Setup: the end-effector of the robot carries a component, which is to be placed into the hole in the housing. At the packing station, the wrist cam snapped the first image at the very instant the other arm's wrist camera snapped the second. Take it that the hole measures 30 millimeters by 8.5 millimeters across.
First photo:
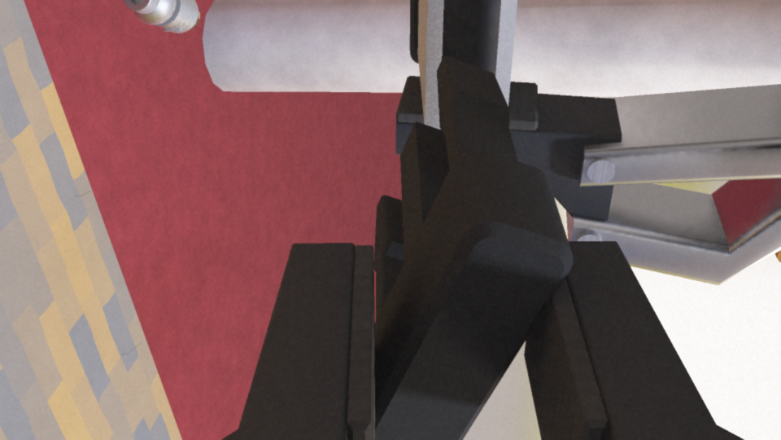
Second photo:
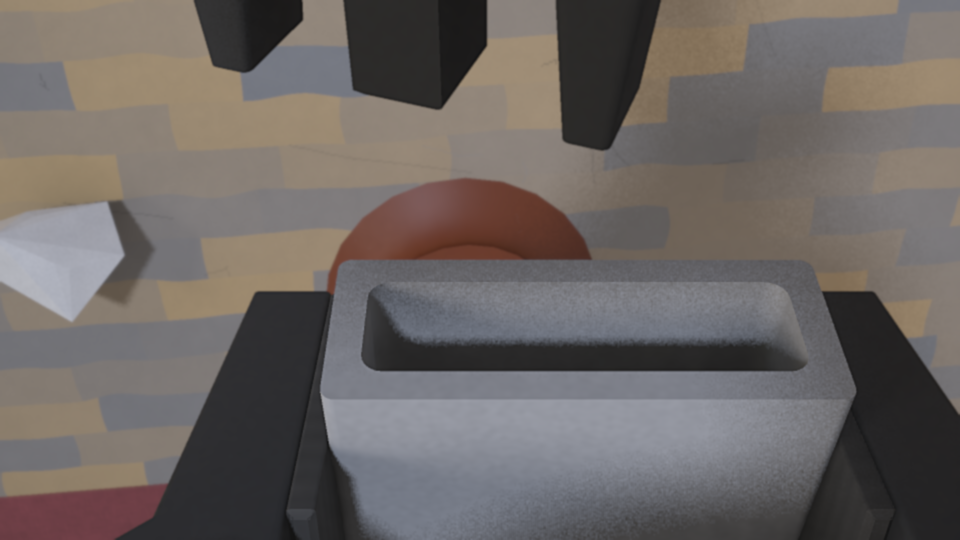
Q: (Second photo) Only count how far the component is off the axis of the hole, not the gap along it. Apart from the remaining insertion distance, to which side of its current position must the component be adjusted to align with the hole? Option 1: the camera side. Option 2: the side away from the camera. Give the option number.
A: 1
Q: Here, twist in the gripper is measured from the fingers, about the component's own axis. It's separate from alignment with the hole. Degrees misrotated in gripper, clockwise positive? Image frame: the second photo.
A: +21°
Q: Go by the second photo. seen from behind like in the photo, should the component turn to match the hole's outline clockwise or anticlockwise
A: anticlockwise
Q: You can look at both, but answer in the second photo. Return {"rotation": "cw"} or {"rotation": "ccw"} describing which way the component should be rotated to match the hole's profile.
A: {"rotation": "ccw"}
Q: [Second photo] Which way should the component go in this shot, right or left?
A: It should go right.
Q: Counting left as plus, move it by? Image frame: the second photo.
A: -11 mm
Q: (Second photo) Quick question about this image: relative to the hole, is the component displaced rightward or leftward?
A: It's displaced leftward.
